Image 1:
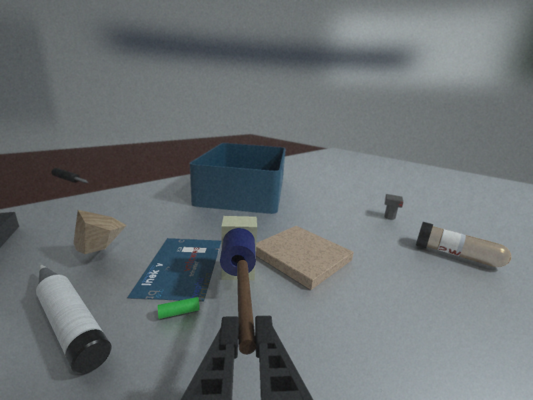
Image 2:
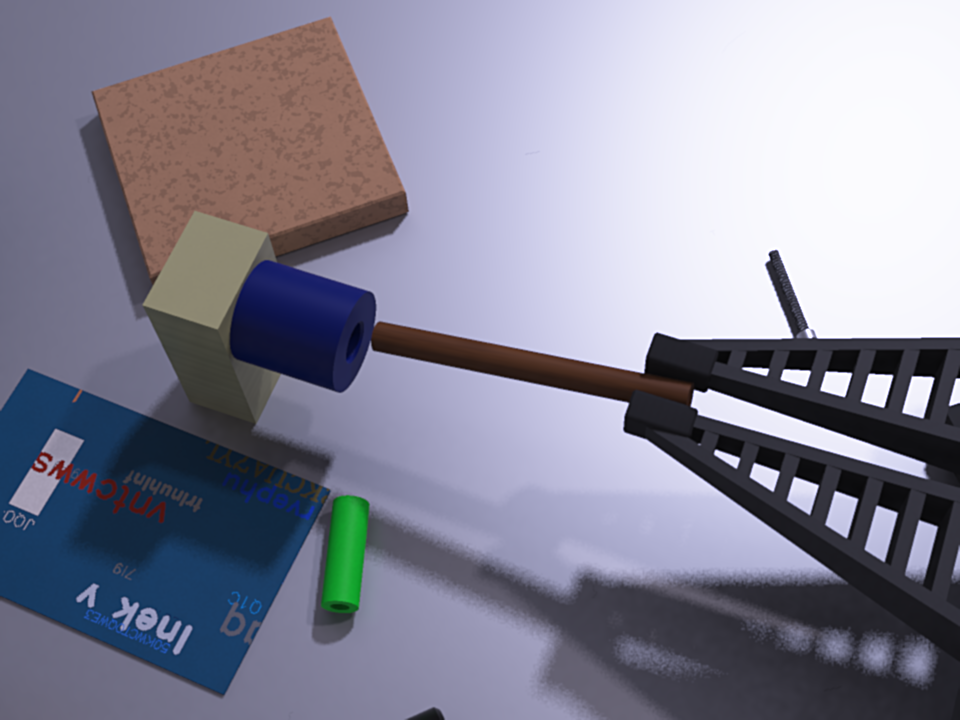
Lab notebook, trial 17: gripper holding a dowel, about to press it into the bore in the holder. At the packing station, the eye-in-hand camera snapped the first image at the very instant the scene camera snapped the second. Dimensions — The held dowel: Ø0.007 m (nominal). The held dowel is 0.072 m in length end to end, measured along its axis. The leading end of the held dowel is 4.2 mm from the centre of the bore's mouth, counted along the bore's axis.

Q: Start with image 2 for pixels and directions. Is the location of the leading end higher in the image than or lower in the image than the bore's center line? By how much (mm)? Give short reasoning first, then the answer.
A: Leading end at [377, 336], bore at [355, 342]
Gap along the axis ≈ 4.2 mm
Pushed straight in, it lands at [360, 330]
Its miss has a component of 12.4 px toward the top of the picture
Scale that way ≈ 4.41 px/mm
Offset = 12.4 / 4.41 = 2.8 mm
So: 2.8 mm higher

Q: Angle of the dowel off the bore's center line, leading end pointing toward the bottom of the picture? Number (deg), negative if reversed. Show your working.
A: Leading end at [377, 336]
50 mm back along its center line: [588, 378]
If it were straight, that would be at [586, 402]
The difference has a component of 23.0 px toward the top of the picture
At about 4.59 px/mm, that's 23.0 / 4.59 = 5.0 mm
Its tail end leans asin(5.0 / 50) = 6° that way, so its leading end points toward the bottom of the picture
So: 6

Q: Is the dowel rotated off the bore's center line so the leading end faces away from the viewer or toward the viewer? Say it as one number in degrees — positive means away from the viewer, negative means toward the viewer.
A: 6

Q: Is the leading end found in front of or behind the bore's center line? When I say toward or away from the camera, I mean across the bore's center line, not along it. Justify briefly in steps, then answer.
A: Image 2: leading end at [377, 336], bore at [355, 342]
Image 1: leading end at [242, 264], bore at [237, 261]
Let g be the gap along the axis, d the offset away from image 2's camera, and s the offset downward in image 2
s ≈ -2.8 mm
In image 2 it looks 4.4 mm out along the axis: 0.96 g + 0.28 d = 4.4
In image 1 it looks 2.2 mm out along the axis: 0.56 g + 0.74 d + 0.38 s = 2.2
Solving: g = 4.2 mm, d = 1.2 mm
So: Behind
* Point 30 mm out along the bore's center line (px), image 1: [236, 291]
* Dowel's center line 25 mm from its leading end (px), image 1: [243, 284]
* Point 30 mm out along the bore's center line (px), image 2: [479, 381]
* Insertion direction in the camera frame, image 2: [-0.93, -0.29, 0.20]
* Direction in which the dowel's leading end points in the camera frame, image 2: [-0.93, -0.19, 0.31]
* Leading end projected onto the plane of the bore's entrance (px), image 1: [242, 261]

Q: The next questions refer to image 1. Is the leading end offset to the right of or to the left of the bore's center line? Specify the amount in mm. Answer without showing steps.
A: 3.1 mm right

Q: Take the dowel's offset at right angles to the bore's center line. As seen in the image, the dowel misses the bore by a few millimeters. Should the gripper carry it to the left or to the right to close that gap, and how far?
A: To the left, 3.1 mm

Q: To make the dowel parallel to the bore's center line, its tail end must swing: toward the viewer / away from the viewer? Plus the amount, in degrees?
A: 8 deg away

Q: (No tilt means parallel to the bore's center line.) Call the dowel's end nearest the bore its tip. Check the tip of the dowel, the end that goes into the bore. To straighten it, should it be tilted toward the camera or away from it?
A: Toward the camera
